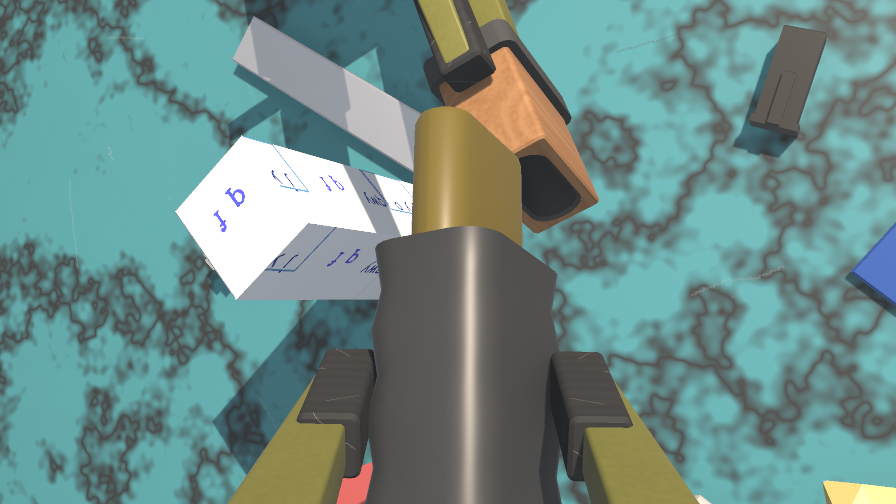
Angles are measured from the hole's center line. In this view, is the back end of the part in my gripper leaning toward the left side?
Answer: Yes
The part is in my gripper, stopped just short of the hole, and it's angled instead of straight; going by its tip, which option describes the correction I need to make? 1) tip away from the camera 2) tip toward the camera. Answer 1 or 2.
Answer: 1
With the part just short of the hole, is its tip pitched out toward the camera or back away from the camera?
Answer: Out toward the camera
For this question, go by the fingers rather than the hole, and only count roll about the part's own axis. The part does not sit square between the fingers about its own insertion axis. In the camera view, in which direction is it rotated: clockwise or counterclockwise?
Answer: Counterclockwise
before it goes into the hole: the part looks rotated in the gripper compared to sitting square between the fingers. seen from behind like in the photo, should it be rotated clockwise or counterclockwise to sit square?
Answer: clockwise
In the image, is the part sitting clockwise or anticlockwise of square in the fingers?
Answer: anticlockwise
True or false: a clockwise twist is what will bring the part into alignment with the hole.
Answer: True
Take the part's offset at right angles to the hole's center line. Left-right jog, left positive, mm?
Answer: -7 mm
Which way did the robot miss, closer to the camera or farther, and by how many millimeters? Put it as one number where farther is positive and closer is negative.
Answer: -26 mm
